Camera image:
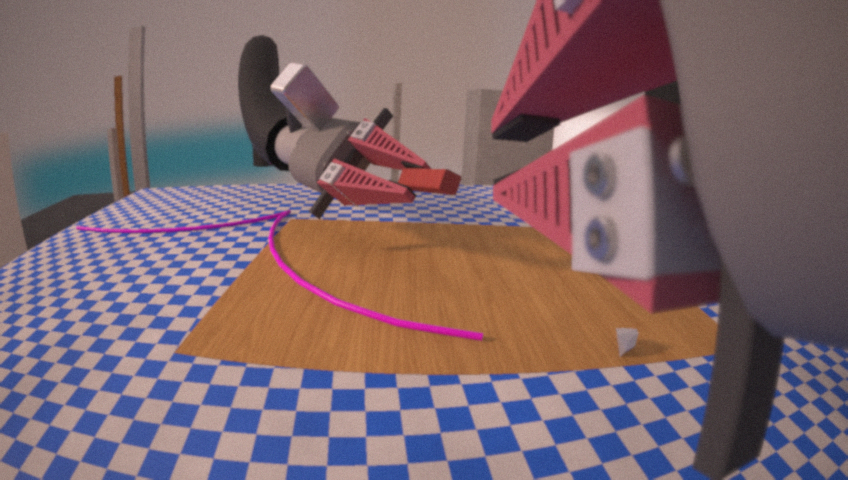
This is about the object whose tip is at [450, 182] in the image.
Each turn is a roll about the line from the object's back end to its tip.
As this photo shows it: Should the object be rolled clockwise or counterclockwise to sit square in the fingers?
Clockwise
